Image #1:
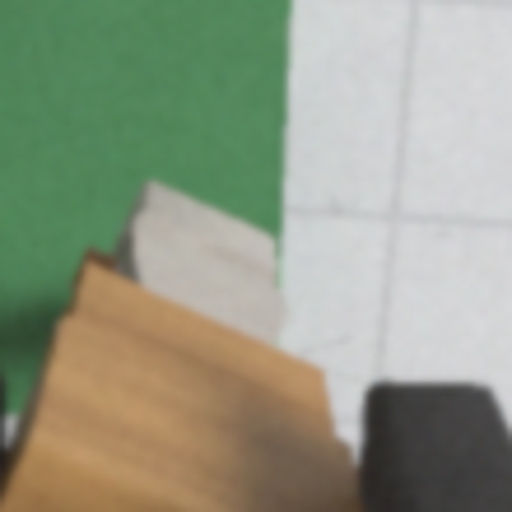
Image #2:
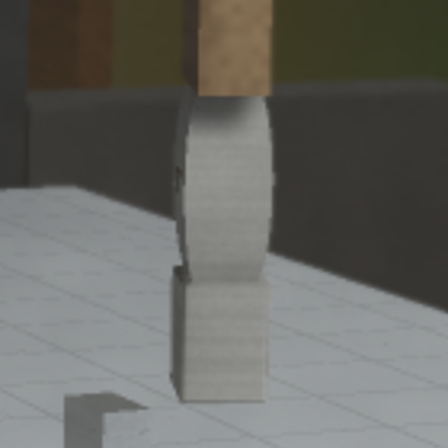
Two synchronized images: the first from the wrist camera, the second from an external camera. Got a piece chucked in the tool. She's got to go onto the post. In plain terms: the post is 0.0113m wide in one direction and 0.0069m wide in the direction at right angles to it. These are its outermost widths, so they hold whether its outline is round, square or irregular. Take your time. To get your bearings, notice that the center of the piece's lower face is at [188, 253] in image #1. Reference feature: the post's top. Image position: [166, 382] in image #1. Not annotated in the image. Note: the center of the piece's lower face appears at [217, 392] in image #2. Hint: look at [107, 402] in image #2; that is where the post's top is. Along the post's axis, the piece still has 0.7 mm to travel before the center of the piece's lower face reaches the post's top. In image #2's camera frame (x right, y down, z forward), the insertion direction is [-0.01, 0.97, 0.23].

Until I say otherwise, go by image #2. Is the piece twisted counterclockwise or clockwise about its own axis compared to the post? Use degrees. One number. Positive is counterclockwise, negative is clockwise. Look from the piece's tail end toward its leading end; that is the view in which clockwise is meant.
-23
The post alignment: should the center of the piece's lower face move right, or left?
left
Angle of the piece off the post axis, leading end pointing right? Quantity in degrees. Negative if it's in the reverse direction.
+1
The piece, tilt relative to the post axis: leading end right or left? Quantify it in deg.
1° right
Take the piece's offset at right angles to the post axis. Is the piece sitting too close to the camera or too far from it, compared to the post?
Too far
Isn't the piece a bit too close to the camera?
No
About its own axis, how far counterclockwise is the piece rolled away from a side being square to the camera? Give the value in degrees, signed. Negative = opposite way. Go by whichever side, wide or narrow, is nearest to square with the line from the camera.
+6
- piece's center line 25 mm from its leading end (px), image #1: [187, 314]
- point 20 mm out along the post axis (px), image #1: [165, 439]
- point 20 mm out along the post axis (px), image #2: [112, 250]
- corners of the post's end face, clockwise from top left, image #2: [64, 395], [111, 391], [151, 409], [103, 413]
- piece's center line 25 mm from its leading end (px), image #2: [221, 203]
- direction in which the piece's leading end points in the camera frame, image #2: [0.00, 0.98, 0.22]
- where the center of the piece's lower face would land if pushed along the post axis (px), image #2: [217, 397]
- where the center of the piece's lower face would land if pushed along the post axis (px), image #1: [188, 252]
